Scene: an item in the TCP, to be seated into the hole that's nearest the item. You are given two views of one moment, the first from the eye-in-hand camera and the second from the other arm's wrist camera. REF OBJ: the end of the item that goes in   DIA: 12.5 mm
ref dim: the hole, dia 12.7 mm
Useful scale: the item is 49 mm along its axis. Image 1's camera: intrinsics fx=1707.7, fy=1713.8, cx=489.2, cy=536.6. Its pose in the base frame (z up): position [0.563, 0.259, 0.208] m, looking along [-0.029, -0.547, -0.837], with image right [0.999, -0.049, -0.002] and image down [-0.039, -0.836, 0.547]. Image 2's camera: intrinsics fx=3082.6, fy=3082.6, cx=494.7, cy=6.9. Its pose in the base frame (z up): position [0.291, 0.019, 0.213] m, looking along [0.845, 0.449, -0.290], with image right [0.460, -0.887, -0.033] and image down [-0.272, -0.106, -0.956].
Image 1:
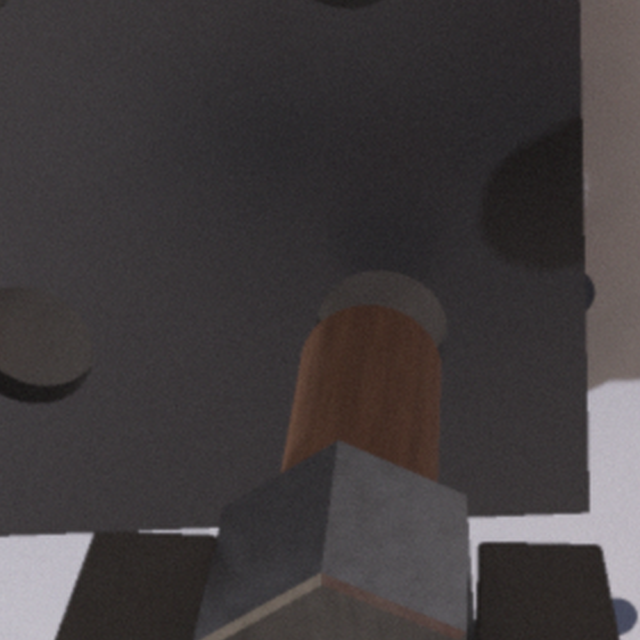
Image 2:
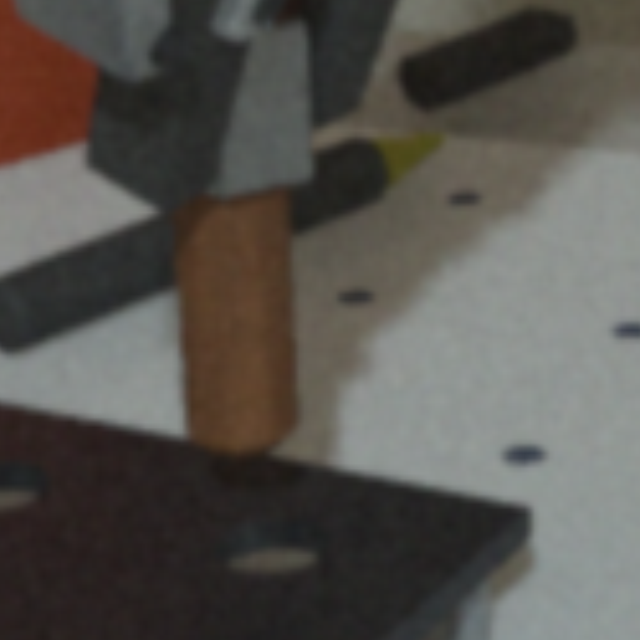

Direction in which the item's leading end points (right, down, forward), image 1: [-0.01, -0.55, 0.83]
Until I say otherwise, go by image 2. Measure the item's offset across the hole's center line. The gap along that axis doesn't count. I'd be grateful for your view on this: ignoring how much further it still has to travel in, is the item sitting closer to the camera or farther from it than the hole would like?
farther
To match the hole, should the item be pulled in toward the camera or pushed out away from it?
Pulled in
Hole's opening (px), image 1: (382, 331)
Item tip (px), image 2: (242, 439)
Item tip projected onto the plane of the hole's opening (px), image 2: (248, 539)
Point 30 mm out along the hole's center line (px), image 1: (361, 495)
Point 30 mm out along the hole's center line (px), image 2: (257, 289)
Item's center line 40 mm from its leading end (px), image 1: (344, 626)
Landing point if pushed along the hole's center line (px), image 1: (379, 301)
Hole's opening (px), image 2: (272, 544)
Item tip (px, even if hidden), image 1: (371, 359)
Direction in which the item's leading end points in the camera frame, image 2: [0.02, 0.96, 0.28]
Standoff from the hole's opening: 12 mm
